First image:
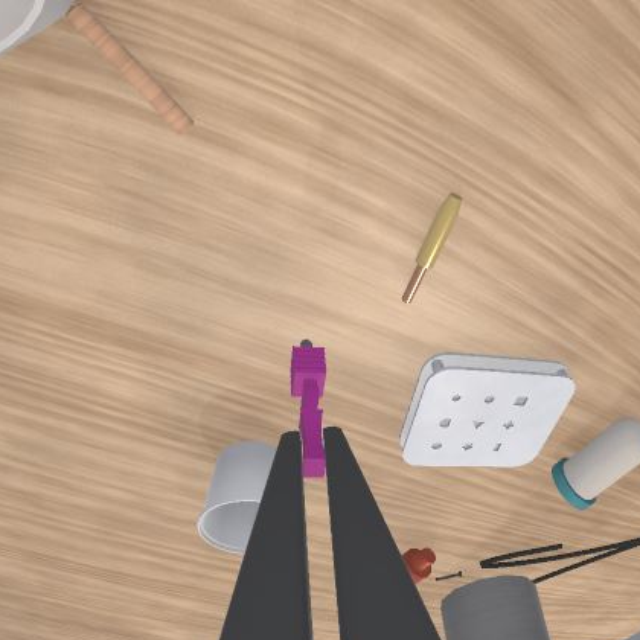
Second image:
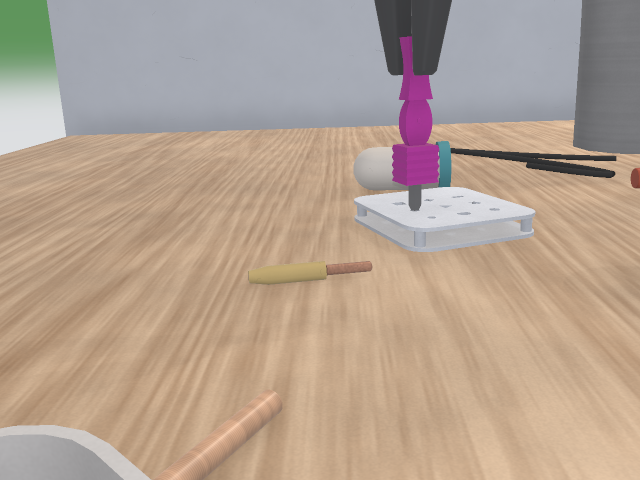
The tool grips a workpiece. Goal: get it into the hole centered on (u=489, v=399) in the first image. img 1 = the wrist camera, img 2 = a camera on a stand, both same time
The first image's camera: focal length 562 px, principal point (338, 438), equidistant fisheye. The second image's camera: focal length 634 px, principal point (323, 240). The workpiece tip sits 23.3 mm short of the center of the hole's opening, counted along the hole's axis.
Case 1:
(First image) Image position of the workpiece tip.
(306, 341)
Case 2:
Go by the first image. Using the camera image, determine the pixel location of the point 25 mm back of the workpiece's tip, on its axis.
(309, 396)
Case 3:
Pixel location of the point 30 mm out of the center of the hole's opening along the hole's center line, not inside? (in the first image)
(507, 452)
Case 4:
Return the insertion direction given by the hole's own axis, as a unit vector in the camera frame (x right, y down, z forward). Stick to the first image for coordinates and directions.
[-0.08, -0.77, 0.64]
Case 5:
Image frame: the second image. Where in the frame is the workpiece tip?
(414, 209)
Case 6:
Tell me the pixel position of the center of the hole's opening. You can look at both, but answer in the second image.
(414, 210)
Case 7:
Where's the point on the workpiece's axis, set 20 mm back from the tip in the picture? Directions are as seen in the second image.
(415, 145)
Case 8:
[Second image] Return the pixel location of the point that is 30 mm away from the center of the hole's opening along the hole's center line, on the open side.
(415, 146)
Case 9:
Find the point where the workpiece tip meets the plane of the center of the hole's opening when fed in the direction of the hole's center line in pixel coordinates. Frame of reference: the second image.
(414, 280)
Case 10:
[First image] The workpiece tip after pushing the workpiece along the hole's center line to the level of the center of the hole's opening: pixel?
(303, 299)
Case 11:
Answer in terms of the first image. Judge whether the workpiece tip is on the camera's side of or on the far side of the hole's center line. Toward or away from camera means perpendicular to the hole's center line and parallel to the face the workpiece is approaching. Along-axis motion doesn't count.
camera's side
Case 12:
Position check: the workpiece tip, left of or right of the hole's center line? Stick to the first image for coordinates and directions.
left
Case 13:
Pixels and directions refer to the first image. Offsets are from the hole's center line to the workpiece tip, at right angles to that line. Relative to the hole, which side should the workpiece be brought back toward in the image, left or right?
Right
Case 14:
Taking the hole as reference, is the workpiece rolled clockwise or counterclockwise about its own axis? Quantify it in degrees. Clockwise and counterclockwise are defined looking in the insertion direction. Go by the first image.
Can't tell exactly from this view: somewhere between 13° clockwise and 25° counterclockwise. I'd look again from closer, or from another side.
